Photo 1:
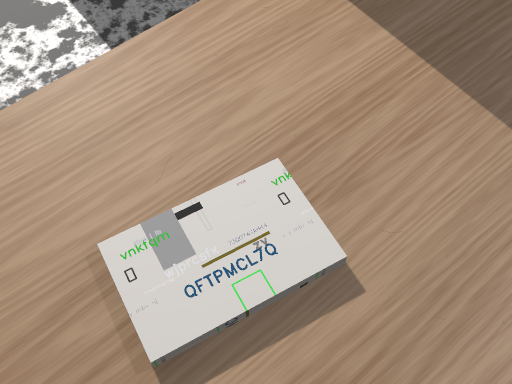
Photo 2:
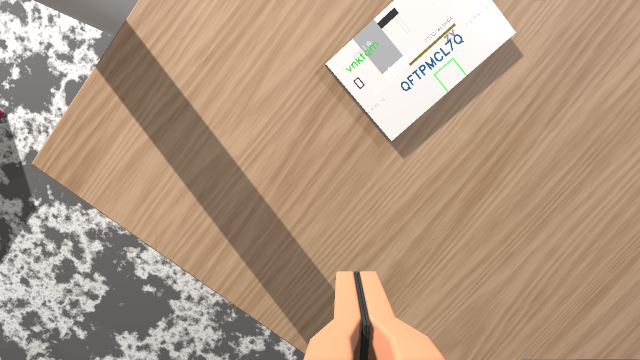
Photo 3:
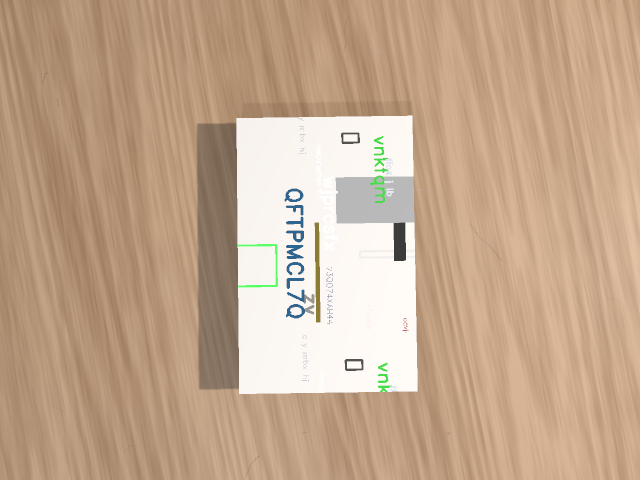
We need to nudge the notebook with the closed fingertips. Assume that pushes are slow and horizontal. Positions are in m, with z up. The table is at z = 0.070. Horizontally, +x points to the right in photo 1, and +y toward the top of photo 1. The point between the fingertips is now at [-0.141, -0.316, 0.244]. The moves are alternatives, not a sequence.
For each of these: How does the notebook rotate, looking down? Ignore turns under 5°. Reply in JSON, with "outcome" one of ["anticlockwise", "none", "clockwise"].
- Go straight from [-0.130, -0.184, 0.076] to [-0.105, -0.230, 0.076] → {"outcome": "anticlockwise"}
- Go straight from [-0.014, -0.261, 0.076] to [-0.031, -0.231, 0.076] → {"outcome": "none"}
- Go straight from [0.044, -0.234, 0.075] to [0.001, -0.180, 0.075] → {"outcome": "anticlockwise"}
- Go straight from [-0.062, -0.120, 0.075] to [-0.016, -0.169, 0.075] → {"outcome": "clockwise"}
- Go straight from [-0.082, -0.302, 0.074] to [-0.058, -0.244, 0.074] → {"outcome": "clockwise"}
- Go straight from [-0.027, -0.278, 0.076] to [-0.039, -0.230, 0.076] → {"outcome": "none"}
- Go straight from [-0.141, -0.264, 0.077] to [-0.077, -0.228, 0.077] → {"outcome": "none"}
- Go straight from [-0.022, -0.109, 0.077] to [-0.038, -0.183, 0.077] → {"outcome": "clockwise"}
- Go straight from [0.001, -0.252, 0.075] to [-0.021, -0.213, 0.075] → {"outcome": "anticlockwise"}
